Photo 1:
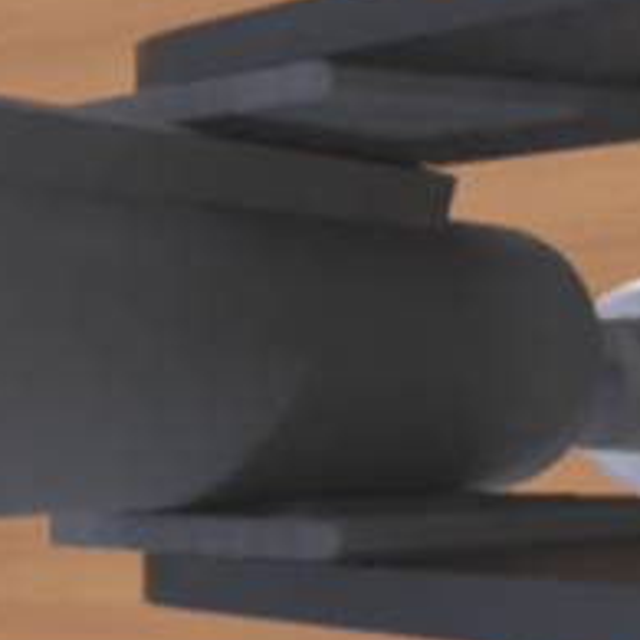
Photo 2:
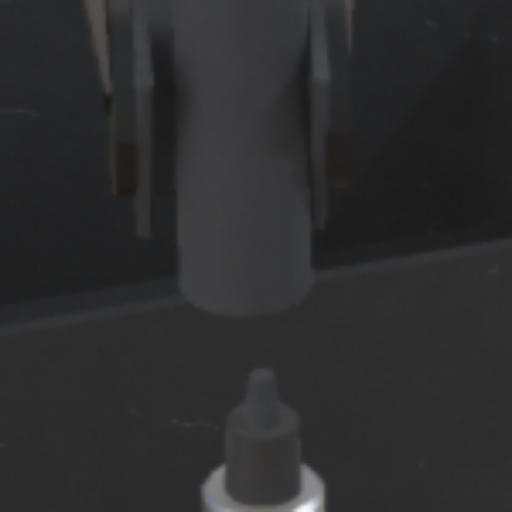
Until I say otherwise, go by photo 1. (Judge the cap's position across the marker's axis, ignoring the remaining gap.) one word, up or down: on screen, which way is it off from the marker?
up

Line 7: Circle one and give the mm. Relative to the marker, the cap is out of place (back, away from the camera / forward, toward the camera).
Forward, toward the camera, 1 mm

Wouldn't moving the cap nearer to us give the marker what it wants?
No
